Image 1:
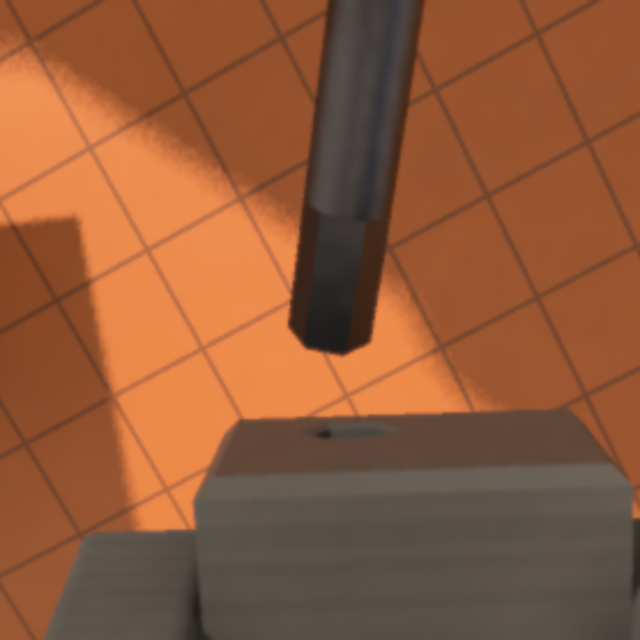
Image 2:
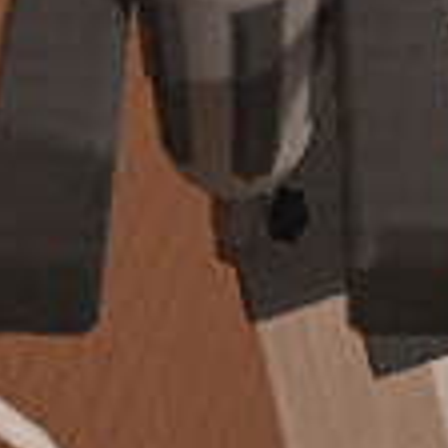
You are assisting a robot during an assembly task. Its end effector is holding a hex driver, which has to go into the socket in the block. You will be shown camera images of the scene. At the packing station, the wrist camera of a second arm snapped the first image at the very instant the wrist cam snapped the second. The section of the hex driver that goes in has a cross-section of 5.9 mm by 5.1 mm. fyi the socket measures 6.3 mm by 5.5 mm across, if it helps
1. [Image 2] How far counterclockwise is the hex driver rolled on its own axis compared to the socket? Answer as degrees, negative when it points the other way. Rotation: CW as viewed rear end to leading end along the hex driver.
-5

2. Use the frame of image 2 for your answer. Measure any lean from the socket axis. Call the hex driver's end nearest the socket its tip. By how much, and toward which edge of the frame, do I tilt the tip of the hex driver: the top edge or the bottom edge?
14° toward the top edge

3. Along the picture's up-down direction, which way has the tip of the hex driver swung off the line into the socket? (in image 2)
Downward

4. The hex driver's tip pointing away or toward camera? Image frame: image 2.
away

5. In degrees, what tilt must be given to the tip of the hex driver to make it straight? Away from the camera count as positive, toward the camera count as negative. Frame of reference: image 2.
-17°

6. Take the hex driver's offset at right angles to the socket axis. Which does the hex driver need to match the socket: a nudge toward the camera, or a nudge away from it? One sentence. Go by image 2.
It needs a nudge toward the camera.

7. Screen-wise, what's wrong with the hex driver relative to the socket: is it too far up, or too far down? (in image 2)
It's too far down on the screen.

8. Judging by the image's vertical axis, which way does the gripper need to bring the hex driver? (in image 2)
Up
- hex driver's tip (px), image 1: (328, 339)
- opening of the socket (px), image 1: (351, 430)
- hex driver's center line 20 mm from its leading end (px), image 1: (369, 49)
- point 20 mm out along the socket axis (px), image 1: (337, 121)
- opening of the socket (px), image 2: (282, 214)
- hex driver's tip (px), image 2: (236, 241)
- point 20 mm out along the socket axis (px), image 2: (235, 216)
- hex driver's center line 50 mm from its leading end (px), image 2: (233, 82)
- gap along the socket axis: 6 mm
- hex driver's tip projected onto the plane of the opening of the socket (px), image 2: (250, 240)
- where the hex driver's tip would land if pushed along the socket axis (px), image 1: (332, 420)

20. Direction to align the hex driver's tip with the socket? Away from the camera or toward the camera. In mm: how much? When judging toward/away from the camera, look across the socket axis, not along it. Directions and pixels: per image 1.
toward, 5 mm

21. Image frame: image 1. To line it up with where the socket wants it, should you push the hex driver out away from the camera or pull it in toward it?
Pull in
